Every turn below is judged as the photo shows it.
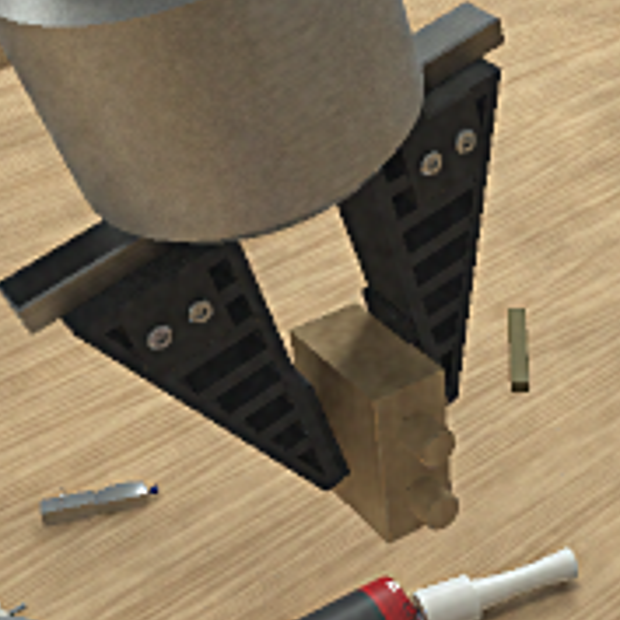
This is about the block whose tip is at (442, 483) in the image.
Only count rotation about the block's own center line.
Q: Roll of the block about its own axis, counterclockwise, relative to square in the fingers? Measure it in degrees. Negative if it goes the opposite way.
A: -14

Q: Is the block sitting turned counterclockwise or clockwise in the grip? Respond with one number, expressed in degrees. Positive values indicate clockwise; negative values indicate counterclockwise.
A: 14
